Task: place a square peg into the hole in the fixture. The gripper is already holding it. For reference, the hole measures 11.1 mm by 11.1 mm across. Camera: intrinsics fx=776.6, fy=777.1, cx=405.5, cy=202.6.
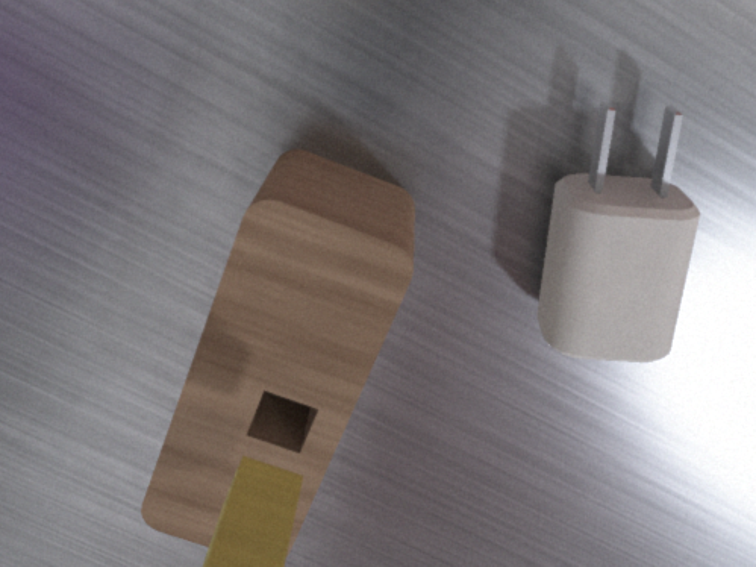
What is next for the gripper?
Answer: It's lined up and straight, so push it straight in.
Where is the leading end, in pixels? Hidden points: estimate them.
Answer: [263, 487]
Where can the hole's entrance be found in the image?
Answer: [282, 422]
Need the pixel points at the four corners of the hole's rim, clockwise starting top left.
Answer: [264, 390], [318, 409], [299, 453], [246, 435]
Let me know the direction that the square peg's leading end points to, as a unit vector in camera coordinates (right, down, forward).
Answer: [0.02, -0.34, 0.94]
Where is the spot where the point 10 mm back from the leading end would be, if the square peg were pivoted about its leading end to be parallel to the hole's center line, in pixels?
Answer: [251, 530]
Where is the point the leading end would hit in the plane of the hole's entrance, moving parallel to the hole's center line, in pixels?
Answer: [282, 422]
